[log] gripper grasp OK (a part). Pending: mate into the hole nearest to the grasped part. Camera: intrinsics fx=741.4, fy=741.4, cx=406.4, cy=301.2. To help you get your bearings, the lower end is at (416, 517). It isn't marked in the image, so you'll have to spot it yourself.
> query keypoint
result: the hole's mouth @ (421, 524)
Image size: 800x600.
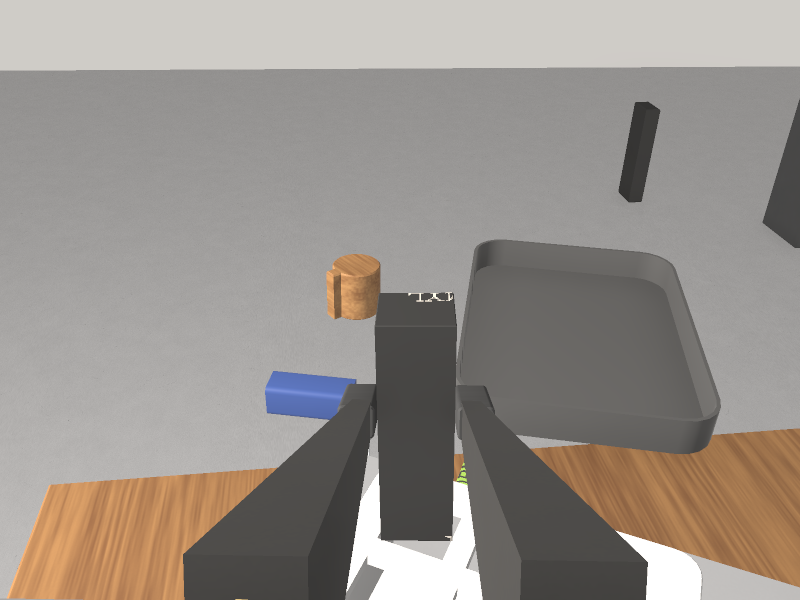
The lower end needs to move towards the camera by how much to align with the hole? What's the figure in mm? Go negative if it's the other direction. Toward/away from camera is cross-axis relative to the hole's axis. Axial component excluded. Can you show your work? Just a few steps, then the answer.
Lower end at (416, 517), hole at (421, 524)
Gap along the axis ≈ 9.5 mm
Pushed straight in, it lands at (415, 539)
Its miss has a component of 15.8 px towards the camera
Scale that way ≈ 2.58 px/mm
Offset = 15.8 / 2.58 = 6.1 mm
=> -6.1
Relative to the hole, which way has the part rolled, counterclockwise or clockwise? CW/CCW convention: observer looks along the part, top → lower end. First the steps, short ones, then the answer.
Across its lower end, its midline runs from (382, 516) to (451, 517)
Matched to the hole, that would run from (385, 508) to (449, 525)
So it's rolled about 21° counterclockwise
=> Counterclockwise
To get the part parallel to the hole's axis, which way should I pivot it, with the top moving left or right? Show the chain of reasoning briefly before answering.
Lower end at (416, 517)
50 mm back along its center line: (416, 368)
If it were straight, that would be at (423, 379)
The difference has a component of 8.2 px left
At about 3.83 px/mm, that's 8.2 / 3.83 = 2.1 mm
Its top leans asin(2.1 / 50) = 2° that way, so its lower end points right
=> Right
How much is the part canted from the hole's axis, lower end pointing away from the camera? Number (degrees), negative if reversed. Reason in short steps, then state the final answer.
Lower end at (416, 517)
50 mm back along its center line: (416, 368)
If it were straight, that would be at (423, 379)
The difference has a component of 12.4 px away from the camera
At about 2.29 px/mm, that's 12.4 / 2.29 = 5.4 mm
Its top leans asin(5.4 / 50) = 6° that way, so its lower end points towards the camera
=> -6
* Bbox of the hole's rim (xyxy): [377, 491, 464, 560]
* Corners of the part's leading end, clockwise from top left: (384, 494), (449, 494), (452, 541), (380, 541)
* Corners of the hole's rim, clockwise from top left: (403, 491), (464, 510), (442, 560), (377, 537)
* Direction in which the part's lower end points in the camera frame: [0.01, 0.91, 0.42]
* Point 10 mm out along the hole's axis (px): (423, 500)
